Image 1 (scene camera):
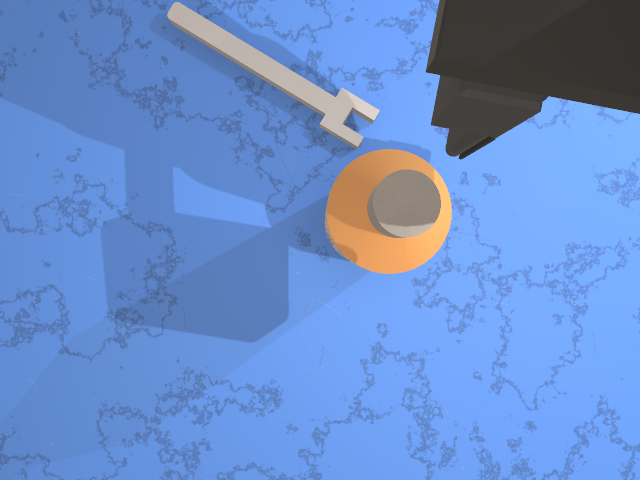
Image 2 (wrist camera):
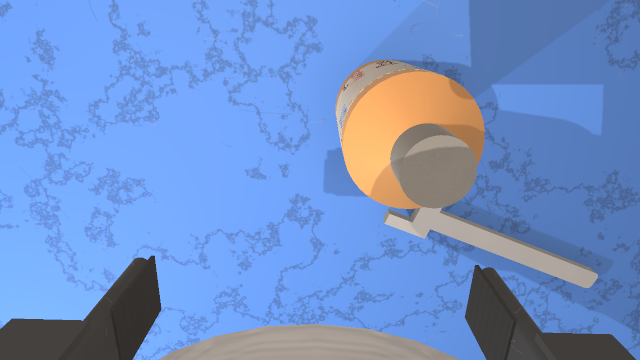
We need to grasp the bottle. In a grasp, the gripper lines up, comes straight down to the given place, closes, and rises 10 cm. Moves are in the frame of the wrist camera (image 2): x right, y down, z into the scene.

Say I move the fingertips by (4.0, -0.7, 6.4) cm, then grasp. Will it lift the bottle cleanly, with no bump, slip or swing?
No.

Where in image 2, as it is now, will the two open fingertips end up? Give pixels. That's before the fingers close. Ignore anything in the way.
(316, 225) and (506, 231)

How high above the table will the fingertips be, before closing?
11.7 cm

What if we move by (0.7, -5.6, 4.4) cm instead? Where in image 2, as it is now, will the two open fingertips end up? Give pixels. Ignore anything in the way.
(225, 101) and (443, 108)

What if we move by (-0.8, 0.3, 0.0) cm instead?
(129, 295) and (440, 303)

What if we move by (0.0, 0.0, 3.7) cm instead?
(201, 255) and (429, 262)
